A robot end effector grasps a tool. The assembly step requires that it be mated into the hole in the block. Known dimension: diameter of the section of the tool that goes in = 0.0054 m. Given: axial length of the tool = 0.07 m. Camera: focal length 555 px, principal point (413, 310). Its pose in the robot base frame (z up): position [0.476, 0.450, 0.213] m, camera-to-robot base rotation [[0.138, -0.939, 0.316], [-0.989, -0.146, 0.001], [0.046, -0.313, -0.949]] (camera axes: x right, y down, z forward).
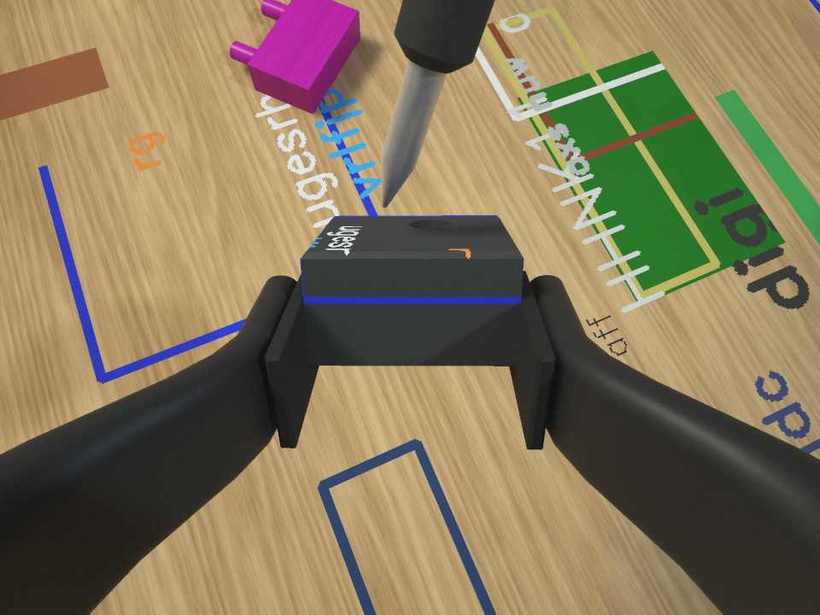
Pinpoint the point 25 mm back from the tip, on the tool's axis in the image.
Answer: (435, 41)

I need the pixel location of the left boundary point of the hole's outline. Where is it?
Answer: (409, 224)

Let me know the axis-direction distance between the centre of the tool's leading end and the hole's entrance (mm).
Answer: 5 mm

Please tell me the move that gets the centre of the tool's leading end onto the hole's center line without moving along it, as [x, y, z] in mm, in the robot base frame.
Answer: [5.9, -7.0, -5.6]

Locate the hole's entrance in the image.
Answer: (430, 224)

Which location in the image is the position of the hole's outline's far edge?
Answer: (430, 219)

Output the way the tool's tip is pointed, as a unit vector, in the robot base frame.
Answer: [-0.53, 0.19, -0.83]

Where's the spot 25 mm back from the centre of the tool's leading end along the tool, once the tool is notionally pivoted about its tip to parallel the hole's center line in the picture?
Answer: (379, 27)

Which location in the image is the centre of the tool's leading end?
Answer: (384, 206)

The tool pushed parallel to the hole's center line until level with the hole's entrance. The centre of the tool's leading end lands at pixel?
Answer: (385, 235)

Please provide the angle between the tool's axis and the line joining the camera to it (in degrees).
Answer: 61 degrees

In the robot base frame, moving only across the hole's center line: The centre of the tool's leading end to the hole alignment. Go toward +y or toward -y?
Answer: -y

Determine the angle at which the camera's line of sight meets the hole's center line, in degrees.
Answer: 78 degrees

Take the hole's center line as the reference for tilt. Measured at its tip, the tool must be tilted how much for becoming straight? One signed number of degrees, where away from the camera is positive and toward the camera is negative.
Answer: -20°

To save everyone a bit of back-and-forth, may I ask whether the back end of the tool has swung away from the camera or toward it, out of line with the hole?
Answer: Toward

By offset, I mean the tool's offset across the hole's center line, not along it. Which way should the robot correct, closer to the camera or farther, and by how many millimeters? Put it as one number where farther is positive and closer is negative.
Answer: +8 mm

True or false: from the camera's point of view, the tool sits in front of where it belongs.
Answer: True

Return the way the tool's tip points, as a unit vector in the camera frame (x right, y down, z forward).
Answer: [-0.30, 0.73, 0.62]
